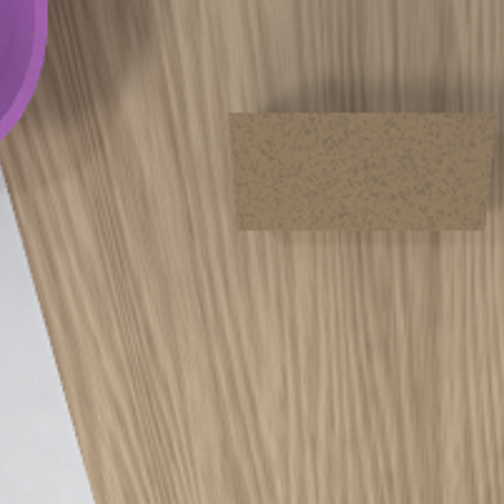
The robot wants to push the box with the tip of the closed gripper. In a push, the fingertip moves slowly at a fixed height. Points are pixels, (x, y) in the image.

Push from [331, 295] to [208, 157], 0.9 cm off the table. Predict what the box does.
It slides, and turns clockwise by about 30° (seen from above).
